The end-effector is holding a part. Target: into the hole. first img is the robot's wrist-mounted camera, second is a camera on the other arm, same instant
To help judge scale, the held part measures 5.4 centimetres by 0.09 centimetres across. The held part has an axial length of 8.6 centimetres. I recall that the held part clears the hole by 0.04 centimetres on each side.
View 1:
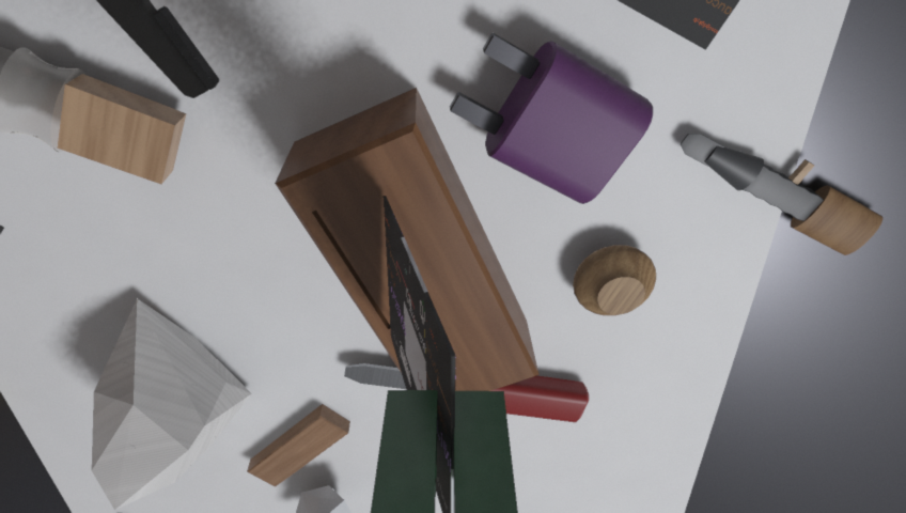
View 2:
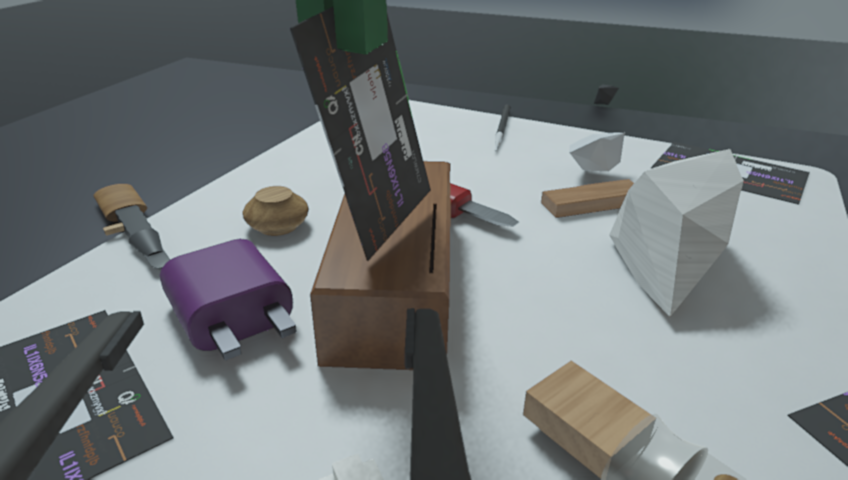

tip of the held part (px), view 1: (388, 270)
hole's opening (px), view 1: (354, 273)
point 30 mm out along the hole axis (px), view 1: (344, 330)
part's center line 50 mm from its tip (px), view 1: (418, 358)
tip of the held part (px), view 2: (401, 223)
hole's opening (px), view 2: (433, 235)
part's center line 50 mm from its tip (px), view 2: (368, 106)
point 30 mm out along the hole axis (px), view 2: (434, 167)
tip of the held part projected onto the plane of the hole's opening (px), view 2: (401, 233)
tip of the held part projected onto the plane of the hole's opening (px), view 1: (389, 262)

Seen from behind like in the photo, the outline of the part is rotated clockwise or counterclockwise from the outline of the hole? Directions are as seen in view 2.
clockwise

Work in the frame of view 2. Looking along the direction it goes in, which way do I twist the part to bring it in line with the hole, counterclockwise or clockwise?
Twist it 24° counterclockwise.

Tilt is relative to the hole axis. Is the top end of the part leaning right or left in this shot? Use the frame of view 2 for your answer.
Left.

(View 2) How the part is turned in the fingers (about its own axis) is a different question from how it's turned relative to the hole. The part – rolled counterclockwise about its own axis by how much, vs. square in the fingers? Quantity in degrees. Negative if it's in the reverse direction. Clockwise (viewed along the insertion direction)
1

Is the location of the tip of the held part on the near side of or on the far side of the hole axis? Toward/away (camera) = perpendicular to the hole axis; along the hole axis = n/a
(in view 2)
far side

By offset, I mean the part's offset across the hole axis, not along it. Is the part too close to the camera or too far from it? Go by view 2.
Too far

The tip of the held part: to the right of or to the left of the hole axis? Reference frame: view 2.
left
